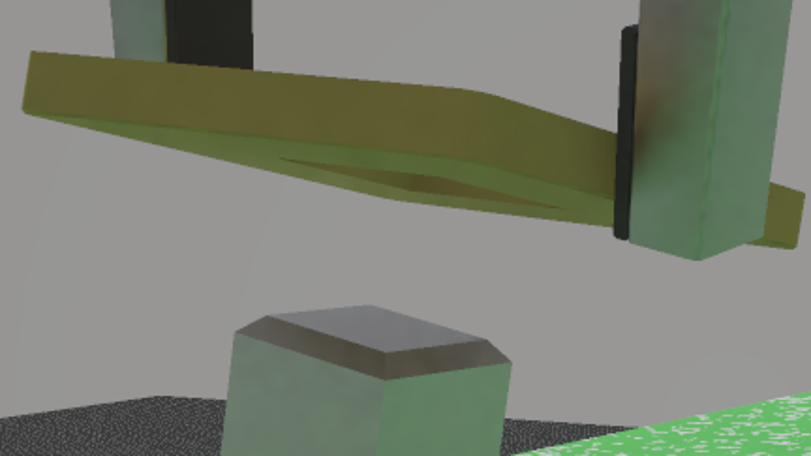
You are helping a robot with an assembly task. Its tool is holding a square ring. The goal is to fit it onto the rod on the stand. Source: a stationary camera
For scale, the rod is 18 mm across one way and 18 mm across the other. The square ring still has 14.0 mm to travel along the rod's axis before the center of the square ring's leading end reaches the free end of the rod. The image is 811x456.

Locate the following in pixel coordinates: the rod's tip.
[378, 327]

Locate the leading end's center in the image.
[423, 184]

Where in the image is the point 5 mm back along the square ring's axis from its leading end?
[432, 129]

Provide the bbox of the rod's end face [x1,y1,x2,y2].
[266, 304, 487, 352]

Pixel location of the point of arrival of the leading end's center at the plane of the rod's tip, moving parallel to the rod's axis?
[404, 335]

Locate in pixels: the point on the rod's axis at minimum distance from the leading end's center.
[397, 177]

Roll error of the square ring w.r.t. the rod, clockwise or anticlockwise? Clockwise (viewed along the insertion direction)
clockwise

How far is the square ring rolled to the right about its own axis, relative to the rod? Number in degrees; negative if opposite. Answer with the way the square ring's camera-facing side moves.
-1.6

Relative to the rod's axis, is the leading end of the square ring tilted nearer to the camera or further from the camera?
nearer

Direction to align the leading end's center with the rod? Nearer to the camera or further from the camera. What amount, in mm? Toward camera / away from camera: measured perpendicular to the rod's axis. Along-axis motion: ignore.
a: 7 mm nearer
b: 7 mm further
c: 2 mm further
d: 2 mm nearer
c

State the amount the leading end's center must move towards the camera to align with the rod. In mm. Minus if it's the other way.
-2

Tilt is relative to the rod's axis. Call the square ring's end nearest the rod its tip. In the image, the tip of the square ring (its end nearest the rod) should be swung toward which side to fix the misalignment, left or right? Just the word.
right

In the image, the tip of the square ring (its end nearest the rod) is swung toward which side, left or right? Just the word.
left
